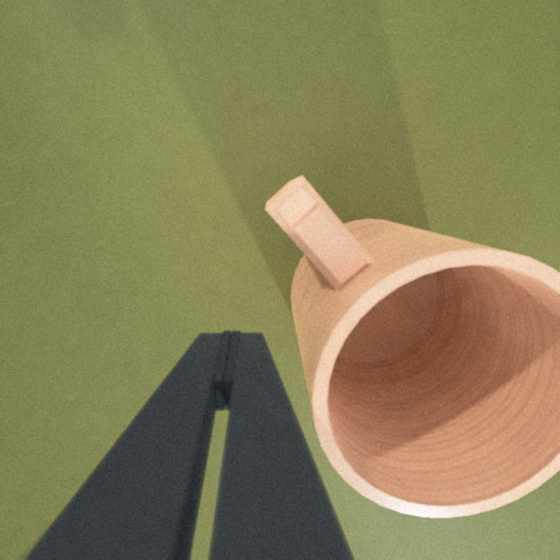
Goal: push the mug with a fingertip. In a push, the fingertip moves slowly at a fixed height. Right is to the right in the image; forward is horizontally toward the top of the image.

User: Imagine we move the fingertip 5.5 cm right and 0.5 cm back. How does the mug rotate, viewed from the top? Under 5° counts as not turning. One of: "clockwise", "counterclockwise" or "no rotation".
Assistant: counterclockwise

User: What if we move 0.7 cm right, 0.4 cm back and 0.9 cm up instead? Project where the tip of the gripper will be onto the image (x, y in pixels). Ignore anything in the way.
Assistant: [256, 372]

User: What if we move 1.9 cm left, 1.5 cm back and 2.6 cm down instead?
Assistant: [186, 354]

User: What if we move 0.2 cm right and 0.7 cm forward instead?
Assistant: [237, 320]

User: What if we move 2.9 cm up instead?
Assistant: [218, 404]

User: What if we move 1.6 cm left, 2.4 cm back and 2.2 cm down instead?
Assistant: [193, 384]

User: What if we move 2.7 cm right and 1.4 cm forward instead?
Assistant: [330, 293]

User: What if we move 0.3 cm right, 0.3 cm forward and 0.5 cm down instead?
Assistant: [243, 328]
